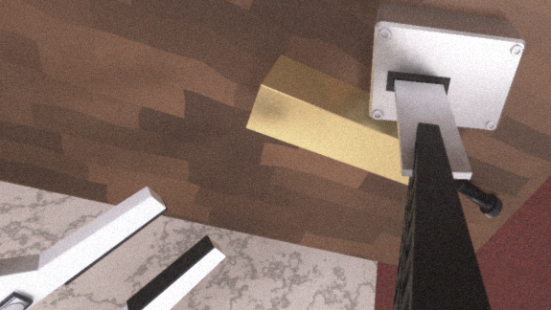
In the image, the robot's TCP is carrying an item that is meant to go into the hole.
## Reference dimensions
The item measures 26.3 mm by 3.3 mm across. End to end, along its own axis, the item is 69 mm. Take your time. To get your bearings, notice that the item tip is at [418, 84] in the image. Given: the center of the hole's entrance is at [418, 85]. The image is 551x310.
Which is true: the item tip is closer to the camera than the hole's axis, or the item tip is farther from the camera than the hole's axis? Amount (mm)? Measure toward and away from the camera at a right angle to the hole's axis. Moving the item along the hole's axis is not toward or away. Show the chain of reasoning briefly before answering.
Tip at [418, 84], hole at [418, 85]
Gap along the axis ≈ 6.0 mm
Pushed straight in, it lands at [418, 79]
Its miss has a component of 5.8 px closer to the camera
Scale that way ≈ 1.55 px/mm
Offset = 5.8 / 1.55 = 3.7 mm
Answer: 3.7 mm closer
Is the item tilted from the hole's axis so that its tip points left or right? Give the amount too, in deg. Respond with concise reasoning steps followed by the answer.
Tip at [418, 84]
30 mm back along its center line: [425, 115]
If it were straight, that would be at [421, 117]
The difference has a component of 4.2 px right
At about 2.14 px/mm, that's 4.2 / 2.14 = 2.0 mm
Its tail end leans asin(2.0 / 30) = 4° that way, so its tip points left
Answer: 4° left
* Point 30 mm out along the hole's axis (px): [420, 116]
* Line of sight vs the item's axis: 29°
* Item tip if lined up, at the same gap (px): [418, 90]
